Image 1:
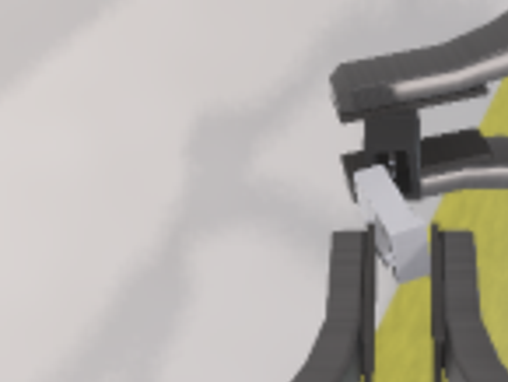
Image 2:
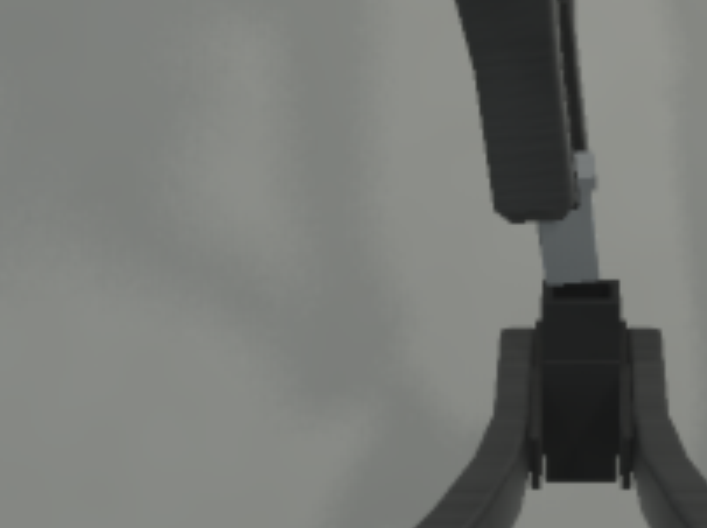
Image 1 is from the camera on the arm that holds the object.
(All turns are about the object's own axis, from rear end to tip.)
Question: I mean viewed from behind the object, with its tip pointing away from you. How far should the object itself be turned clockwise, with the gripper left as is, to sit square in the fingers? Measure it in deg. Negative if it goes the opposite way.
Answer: +8
